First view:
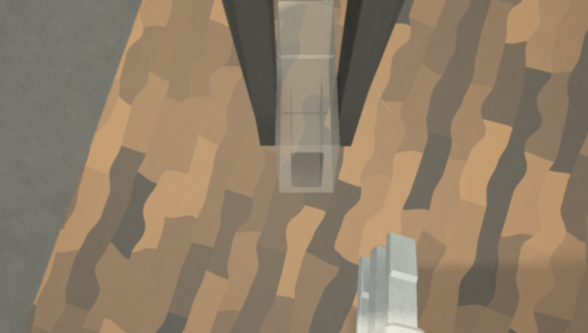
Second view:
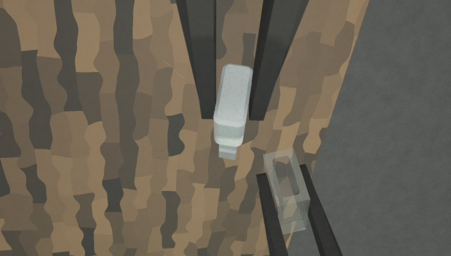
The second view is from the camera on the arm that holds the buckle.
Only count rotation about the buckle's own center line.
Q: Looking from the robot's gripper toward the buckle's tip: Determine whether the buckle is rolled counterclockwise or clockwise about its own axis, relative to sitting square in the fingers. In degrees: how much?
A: Clockwise, 8 degrees
